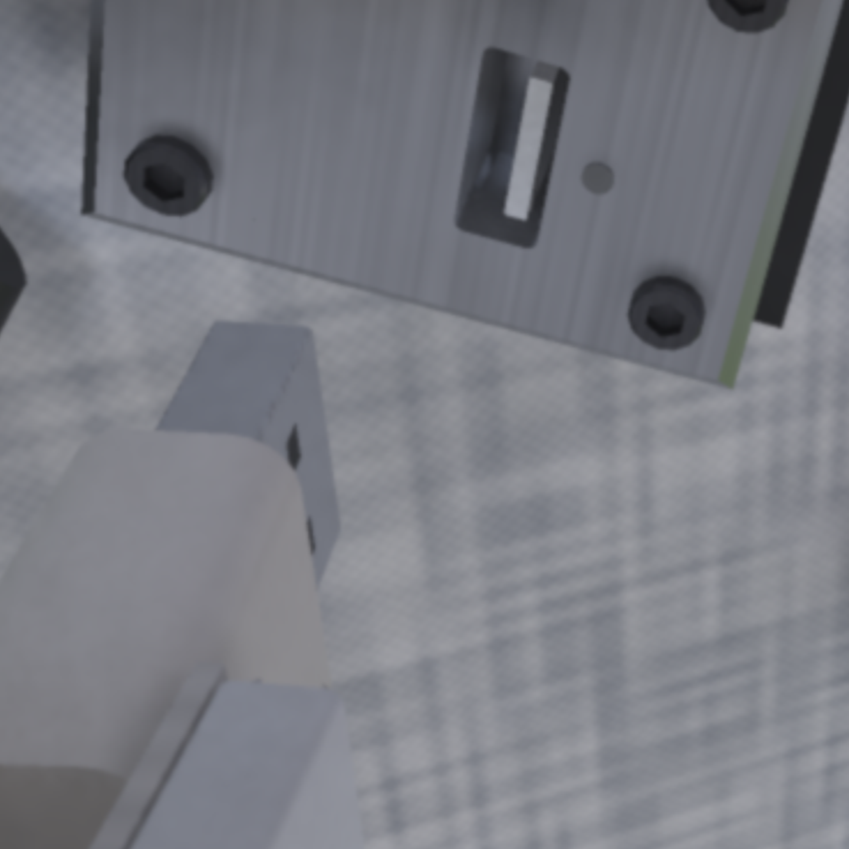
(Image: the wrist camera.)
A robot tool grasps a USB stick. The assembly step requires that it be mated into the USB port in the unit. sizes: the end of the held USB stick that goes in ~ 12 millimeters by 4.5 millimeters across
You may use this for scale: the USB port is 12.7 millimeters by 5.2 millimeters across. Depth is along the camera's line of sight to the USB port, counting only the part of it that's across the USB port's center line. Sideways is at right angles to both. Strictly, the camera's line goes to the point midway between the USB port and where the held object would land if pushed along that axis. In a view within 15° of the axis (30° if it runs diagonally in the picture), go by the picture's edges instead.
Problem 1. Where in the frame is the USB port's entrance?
[510, 151]

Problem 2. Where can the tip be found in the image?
[280, 428]

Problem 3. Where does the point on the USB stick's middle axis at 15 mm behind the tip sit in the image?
[193, 620]

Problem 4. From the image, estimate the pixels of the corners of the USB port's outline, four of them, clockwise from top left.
[484, 44], [572, 70], [535, 251], [452, 228]

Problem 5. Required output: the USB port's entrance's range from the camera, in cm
12.7 cm

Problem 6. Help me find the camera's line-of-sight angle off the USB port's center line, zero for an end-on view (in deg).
28

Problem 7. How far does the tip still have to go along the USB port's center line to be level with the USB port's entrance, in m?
0.0315 m

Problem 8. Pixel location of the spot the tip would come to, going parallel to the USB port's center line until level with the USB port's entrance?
[427, 154]

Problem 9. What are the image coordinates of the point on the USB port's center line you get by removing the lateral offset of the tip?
[386, 423]

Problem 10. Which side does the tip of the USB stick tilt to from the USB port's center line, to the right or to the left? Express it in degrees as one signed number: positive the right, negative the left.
-2

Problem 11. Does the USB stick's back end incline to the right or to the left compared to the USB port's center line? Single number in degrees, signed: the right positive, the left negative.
2

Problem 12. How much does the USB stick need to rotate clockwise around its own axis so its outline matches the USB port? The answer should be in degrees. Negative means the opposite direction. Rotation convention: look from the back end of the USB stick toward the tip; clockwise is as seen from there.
13

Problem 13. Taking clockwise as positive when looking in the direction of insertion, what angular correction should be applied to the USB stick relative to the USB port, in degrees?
13°

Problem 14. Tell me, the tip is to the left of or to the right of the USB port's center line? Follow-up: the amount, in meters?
0.0042 m left

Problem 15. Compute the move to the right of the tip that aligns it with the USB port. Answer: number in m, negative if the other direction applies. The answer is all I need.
0.0042

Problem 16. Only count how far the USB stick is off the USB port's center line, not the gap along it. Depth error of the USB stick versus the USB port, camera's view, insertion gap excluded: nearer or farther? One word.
farther

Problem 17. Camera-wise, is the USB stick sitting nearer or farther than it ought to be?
farther

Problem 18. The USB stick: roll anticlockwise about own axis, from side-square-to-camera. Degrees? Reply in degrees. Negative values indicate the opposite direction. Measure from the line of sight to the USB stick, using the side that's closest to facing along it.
26
